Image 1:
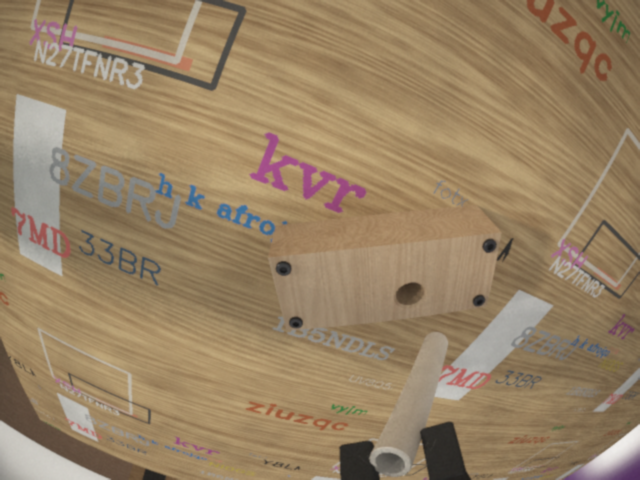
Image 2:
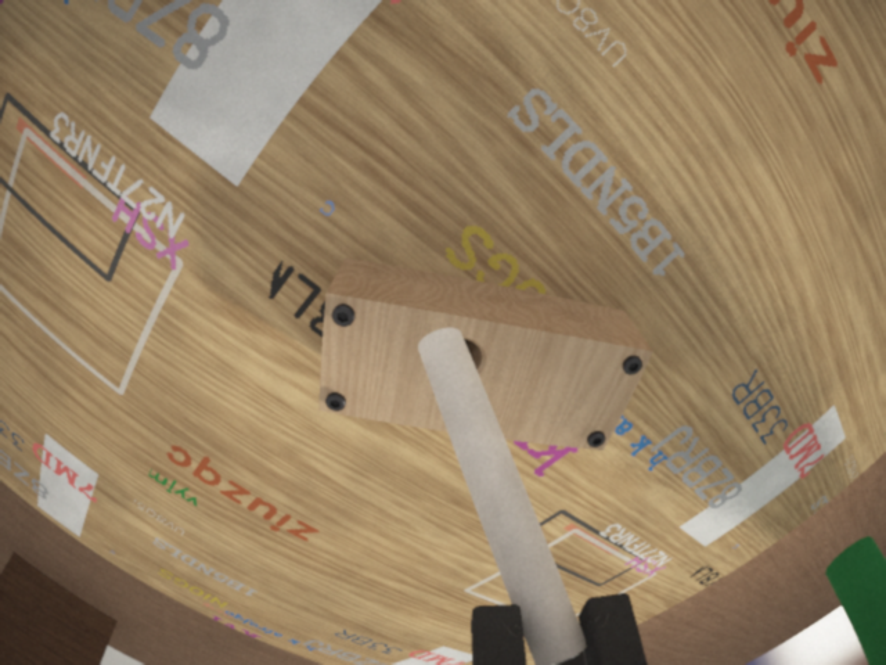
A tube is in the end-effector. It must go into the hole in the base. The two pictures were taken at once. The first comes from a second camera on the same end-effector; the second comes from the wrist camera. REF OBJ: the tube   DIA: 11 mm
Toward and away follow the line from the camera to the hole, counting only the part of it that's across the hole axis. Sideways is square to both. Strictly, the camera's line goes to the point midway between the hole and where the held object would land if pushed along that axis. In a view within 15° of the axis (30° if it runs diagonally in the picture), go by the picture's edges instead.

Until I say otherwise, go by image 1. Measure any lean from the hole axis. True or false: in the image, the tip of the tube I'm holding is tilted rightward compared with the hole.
True
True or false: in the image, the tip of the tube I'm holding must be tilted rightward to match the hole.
False
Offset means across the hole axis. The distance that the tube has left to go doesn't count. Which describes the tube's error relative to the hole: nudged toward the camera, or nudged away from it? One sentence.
It's nudged away from the camera.
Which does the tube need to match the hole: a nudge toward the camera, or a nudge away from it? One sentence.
It needs a nudge toward the camera.
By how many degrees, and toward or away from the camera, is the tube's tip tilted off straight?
31 degrees, away from the camera.
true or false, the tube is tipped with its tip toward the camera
false
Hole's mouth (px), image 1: (410, 295)
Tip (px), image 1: (435, 343)
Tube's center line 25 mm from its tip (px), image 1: (426, 370)
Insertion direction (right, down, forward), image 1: [0.00, -0.50, 0.86]
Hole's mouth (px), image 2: (459, 360)
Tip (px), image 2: (439, 341)
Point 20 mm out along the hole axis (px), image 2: (462, 403)
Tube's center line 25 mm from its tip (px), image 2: (476, 436)
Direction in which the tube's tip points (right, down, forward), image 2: [-0.32, -0.81, 0.49]
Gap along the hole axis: 17.0 mm
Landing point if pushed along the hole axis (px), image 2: (440, 309)
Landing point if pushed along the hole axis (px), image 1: (426, 317)
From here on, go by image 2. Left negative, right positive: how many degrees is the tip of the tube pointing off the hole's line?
-18°
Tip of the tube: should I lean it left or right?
Right.
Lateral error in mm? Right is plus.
-5.1 mm
